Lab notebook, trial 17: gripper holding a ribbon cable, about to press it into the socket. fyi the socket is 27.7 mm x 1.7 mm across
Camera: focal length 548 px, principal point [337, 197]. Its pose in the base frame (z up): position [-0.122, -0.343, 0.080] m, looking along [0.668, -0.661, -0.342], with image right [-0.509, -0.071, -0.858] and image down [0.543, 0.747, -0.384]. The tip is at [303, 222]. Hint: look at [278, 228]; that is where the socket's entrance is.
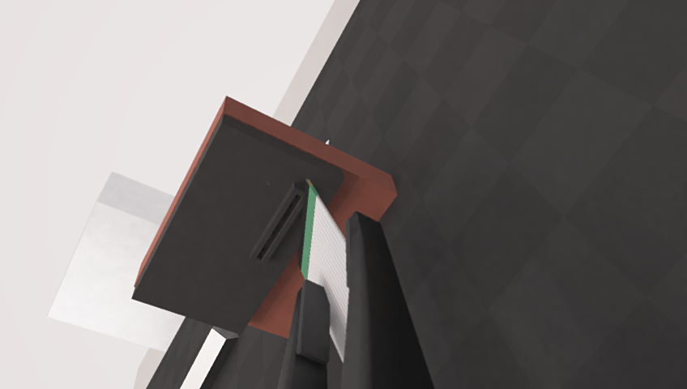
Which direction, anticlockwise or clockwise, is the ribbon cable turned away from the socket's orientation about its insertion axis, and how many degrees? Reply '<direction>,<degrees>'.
anticlockwise,23
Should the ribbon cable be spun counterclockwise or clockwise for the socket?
Clockwise
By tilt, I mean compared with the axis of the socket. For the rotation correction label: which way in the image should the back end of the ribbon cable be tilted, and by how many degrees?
Left, 12°
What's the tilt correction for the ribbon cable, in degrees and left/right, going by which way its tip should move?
12° right
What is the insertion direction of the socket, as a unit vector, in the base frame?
[0.31, -0.95, 0.00]
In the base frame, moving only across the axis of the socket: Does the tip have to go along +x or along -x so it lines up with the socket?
+x
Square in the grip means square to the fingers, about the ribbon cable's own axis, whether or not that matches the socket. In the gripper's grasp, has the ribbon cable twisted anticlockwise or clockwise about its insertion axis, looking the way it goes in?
Anticlockwise
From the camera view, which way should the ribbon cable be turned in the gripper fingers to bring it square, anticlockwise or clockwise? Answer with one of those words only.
clockwise
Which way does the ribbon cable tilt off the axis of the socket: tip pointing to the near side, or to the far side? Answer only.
Far side
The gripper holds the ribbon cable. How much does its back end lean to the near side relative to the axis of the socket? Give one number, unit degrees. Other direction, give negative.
+5
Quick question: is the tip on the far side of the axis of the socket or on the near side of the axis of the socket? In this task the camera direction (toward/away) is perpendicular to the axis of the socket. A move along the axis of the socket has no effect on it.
Near side
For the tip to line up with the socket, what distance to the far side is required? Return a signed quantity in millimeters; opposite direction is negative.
+14
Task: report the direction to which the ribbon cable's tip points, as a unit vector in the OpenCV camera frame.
[-0.30, -0.44, 0.84]
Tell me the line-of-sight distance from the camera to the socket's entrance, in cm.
17.6 cm
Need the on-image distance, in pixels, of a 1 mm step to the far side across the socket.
2.5
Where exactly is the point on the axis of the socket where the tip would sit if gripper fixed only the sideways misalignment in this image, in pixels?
[278, 261]
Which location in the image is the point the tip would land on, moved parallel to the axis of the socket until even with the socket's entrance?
[301, 191]
